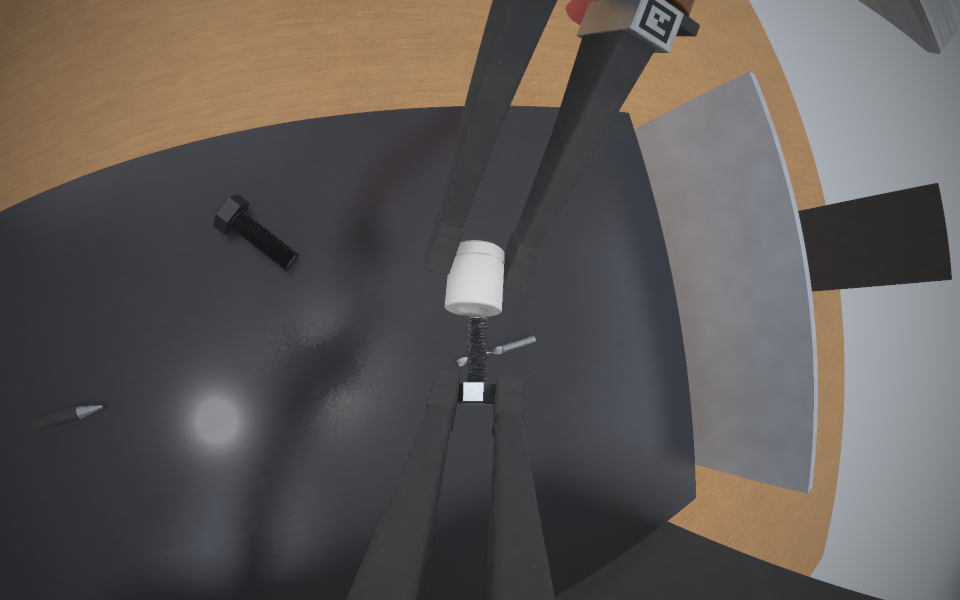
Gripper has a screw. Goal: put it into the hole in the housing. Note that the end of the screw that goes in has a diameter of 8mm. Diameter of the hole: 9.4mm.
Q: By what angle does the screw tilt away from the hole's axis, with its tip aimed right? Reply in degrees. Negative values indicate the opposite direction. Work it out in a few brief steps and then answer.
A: Tip at x=477, y=318
30 mm back along its center line: x=476, y=397
If it were straight, that would be at x=472, y=397
The difference has a component of 4.0 px right
At about 2.7 px/mm, that's 4.0 / 2.7 = 1.5 mm
Its rear end leans asin(1.5 / 30) = 3° that way, so its tip points left
Answer: -3
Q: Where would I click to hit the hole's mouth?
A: x=473, y=310
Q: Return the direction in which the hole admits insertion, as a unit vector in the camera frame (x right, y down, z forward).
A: [0.07, -0.96, 0.27]
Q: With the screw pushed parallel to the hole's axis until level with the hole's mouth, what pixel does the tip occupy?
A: x=478, y=311
